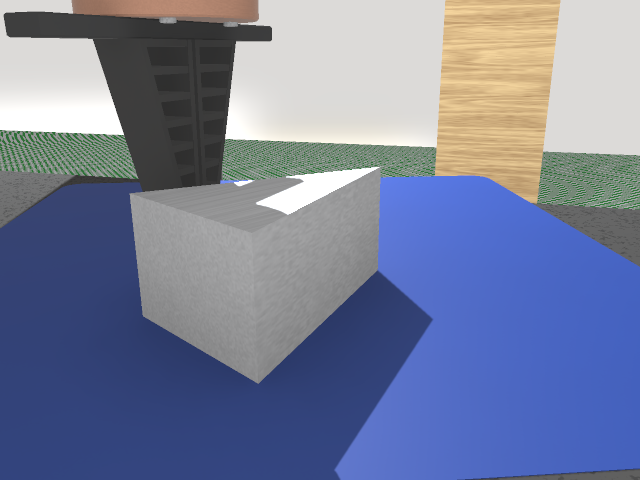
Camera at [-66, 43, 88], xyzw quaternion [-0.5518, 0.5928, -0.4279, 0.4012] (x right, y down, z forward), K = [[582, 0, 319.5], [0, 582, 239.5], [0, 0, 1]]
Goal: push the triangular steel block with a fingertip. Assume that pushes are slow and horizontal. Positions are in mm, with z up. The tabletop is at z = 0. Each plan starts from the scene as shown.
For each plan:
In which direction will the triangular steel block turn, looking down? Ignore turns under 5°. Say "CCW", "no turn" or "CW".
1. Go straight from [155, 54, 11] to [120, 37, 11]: CW
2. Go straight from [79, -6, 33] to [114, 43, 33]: no turn
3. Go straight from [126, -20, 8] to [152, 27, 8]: CCW
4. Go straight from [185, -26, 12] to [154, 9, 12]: no turn
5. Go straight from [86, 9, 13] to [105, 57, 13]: CW
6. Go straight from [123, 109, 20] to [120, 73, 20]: no turn
